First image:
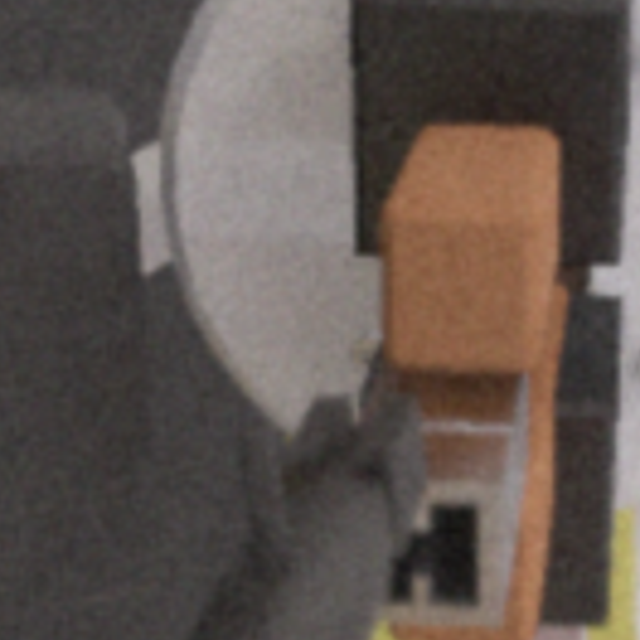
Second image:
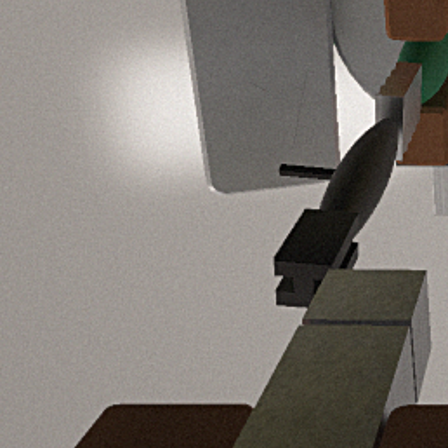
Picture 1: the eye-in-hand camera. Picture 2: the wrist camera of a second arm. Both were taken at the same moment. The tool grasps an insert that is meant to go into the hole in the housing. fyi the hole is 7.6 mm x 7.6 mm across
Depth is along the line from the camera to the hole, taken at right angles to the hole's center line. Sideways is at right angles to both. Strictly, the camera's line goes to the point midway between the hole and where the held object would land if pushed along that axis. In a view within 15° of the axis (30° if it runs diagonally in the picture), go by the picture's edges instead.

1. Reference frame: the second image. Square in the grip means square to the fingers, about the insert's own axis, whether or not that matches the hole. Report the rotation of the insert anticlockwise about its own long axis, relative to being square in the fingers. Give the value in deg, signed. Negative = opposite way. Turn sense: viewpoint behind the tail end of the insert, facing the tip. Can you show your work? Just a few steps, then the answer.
Across its tip, its midline runs from (273, 283) to (333, 288)
Square in the fingers, that would run from (273, 285) to (332, 286)
So it's rolled about 5° anticlockwise
So: 5
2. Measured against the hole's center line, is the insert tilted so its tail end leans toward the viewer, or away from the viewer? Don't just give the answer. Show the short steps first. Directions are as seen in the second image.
Tip at (303, 286)
50 mm back along its center line: (403, 101)
If it were straight, that would be at (403, 111)
The difference has a component of 8.8 px toward the viewer
At about 4.83 px/mm, that's 8.8 / 4.83 = 1.8 mm
Its tail end leans asin(1.8 / 50) = 2° that way, so its tip points away from the viewer
So: toward
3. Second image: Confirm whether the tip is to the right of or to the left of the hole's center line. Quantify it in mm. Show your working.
Tip at (303, 286), hole at (381, 309)
Gap along the axis ≈ 0.3 mm
Pushed straight in, it lands at (302, 287)
Its miss has a component of 80.9 px to the left
Scale that way ≈ 8.91 px/mm
Offset = 80.9 / 8.91 = 9.1 mm
So: left, 9.1 mm
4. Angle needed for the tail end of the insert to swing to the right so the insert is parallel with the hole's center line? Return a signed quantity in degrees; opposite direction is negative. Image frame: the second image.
1
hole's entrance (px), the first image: (420, 554)
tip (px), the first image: (373, 437)
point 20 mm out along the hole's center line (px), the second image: (417, 213)
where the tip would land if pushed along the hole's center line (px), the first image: (374, 435)
